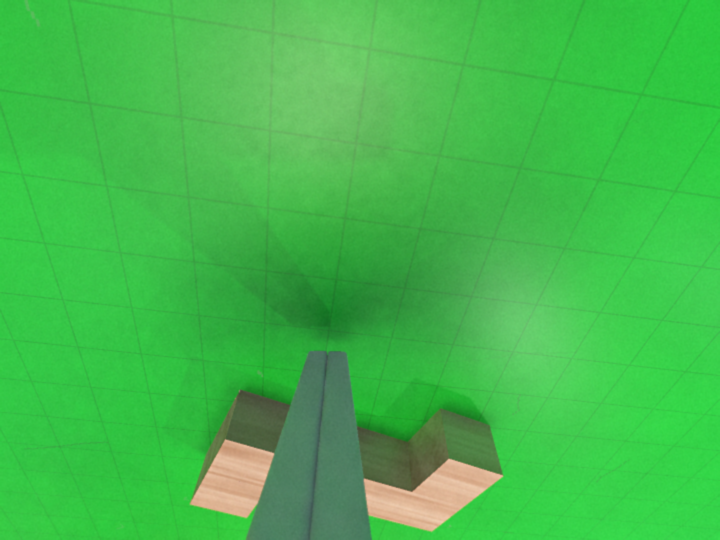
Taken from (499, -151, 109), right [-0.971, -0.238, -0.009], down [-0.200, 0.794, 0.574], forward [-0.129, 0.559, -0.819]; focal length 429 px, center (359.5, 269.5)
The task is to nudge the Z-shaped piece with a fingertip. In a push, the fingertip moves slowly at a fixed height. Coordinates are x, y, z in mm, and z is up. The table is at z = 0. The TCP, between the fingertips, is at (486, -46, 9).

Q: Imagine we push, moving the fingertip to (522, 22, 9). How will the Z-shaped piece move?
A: It slides, and turns counterclockwise by about 25° (seen from above).

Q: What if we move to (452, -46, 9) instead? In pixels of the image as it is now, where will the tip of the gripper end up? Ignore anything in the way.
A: (424, 374)

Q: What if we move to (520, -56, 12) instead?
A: (223, 322)
